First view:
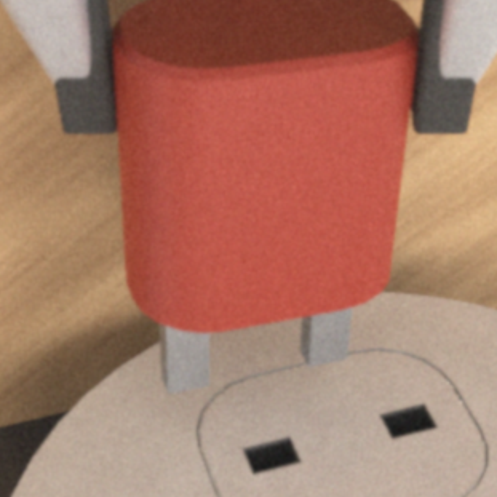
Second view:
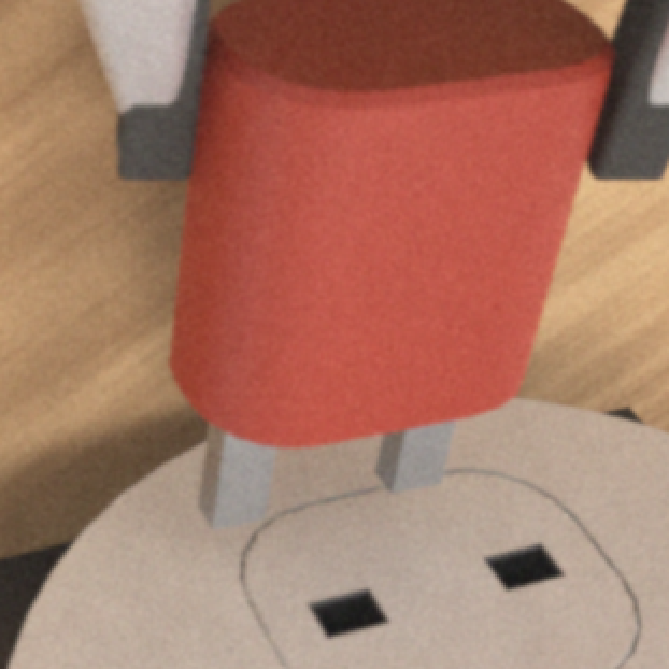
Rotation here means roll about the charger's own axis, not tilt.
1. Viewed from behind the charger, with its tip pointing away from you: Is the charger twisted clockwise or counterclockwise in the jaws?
counterclockwise
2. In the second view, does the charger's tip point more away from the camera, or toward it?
away
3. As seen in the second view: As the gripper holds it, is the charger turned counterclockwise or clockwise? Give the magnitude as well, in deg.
counterclockwise, 18 degrees
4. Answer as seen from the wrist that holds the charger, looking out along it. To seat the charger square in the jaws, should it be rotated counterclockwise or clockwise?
clockwise
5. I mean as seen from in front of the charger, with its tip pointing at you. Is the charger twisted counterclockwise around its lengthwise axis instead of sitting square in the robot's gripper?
no
